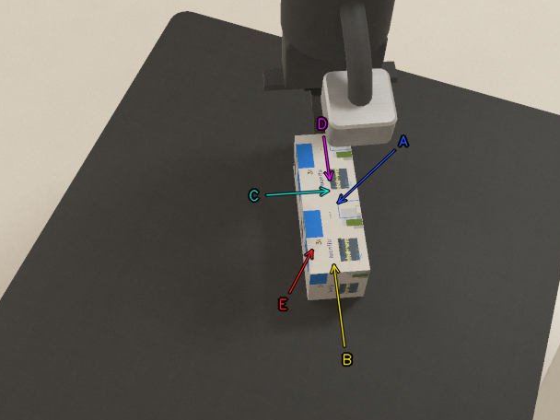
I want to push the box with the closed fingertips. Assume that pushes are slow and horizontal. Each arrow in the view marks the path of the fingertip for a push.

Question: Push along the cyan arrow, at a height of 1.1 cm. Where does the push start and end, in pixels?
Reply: From (266, 195) to (328, 191)

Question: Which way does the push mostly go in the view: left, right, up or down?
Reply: right

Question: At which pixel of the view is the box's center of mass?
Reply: (328, 214)

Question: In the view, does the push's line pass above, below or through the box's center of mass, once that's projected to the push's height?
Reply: Above it

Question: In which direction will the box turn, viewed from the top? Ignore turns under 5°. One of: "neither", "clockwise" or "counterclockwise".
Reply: clockwise
